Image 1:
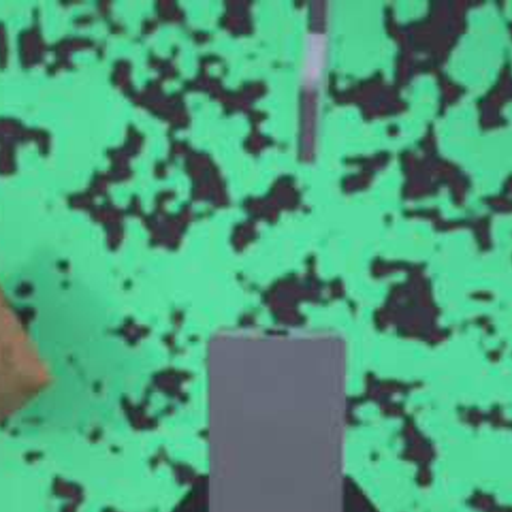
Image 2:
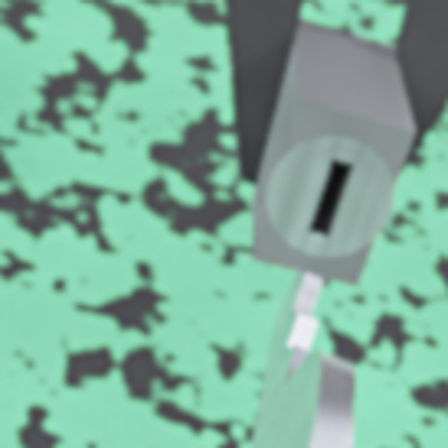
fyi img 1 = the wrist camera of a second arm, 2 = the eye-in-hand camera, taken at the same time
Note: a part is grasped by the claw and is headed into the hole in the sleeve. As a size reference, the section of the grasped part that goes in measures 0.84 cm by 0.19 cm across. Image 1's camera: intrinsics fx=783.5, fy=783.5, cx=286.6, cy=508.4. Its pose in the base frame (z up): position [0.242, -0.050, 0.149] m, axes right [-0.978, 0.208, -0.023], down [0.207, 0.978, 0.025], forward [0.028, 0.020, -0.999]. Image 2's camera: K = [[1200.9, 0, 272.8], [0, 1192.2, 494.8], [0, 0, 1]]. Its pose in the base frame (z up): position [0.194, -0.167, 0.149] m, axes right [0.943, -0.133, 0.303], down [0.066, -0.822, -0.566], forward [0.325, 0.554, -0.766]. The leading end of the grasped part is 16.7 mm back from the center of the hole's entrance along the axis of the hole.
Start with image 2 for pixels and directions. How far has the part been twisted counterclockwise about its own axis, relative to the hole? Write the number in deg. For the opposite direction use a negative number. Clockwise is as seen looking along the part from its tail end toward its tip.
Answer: -9
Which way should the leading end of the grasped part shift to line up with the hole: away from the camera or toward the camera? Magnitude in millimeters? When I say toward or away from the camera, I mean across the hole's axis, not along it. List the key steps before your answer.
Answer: Image 2: tip at (300, 284), hole at (330, 198)
Image 1: tip at (306, 163), hole at (276, 332)
Let g be the gap along the axis, d the offset away from image 2's camera, and s the offset to the right in image 2
s ≈ -3.8 mm
In image 2 it looks 8.2 mm out along the axis: 0.4 g + 0.91 d + 0.03 s = 8.2
In image 1 it looks 16.9 mm out along the axis: 1.0 g + 0.07 d - 0.02 s = 16.9
Solving: g = 16.7 mm, d = 1.8 mm
So: 1.8 mm toward
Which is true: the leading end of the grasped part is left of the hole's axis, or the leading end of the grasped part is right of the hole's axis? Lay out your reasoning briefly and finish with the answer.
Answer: Tip at (300, 284), hole at (330, 198)
Gap along the axis ≈ 16.7 mm
Pushed straight in, it lands at (297, 215)
Its miss has a component of 34.0 px left
Scale that way ≈ 8.91 px/mm
Offset = 34.0 / 8.91 = 3.8 mm
So: Left
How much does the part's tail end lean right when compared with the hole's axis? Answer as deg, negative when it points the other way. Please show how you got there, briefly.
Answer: Tip at (300, 284)
20 mm back along its center line: (285, 384)
If it were straight, that would be at (305, 389)
The difference has a component of 18.9 px left
At about 11.28 px/mm, that's 18.9 / 11.28 = 1.7 mm
Its tail end leans asin(1.7 / 20) = 5° that way, so its tip points right
So: -5
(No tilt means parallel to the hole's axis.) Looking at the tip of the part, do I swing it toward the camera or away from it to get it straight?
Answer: Toward
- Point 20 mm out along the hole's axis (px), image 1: (277, 122)
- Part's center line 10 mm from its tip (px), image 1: (316, 53)
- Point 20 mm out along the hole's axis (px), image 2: (338, 281)
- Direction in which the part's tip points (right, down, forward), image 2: [0.08, -0.59, 0.80]
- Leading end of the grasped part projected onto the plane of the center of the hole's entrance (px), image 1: (303, 331)
